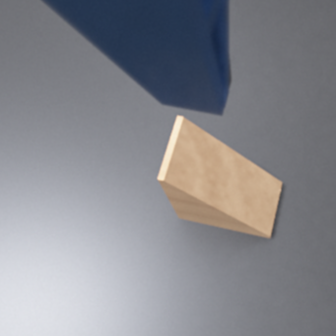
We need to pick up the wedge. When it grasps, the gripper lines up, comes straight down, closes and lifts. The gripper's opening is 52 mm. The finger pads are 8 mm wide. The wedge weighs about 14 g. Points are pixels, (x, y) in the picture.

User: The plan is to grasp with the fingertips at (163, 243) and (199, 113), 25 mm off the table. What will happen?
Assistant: It's held firmly, and lifts cleanly.
